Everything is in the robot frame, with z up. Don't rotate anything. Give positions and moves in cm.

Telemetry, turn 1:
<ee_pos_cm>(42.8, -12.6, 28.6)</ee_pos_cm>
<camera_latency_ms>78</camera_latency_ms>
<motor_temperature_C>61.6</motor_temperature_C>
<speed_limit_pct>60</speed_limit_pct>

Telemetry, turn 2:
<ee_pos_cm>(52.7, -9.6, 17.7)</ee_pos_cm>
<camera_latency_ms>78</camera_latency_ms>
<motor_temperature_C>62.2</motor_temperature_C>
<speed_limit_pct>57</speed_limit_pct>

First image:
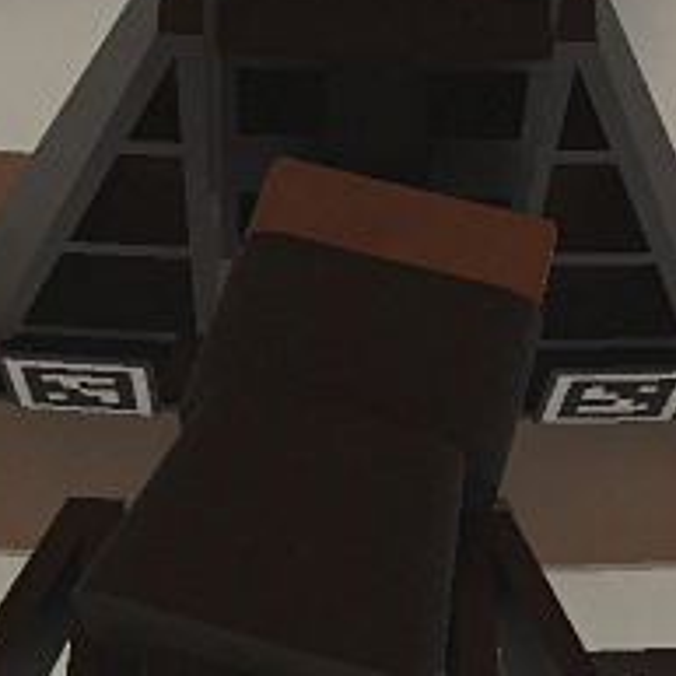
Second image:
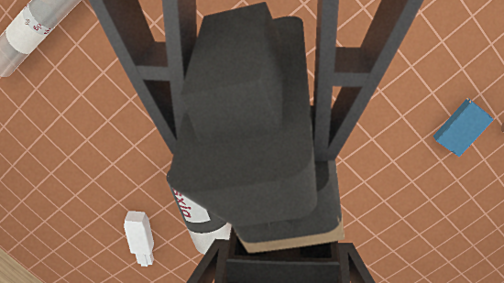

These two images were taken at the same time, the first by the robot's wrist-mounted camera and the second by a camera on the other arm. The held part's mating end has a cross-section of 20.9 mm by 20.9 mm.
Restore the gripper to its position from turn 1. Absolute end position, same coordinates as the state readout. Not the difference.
(42.8, -12.6, 28.6)
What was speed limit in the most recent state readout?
57%
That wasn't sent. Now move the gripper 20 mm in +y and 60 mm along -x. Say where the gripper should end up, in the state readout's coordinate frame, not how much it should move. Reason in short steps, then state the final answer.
Now at (52.7, -9.6, 17.7)
Move by (-6.0, 2.0, 0.0)
x: 52.7 - 6.0 = 46.7
y: -9.6 + 2.0 = -7.6
z: 17.7 + 0.0 = 17.7
Final answer: (46.7, -7.6, 17.7)
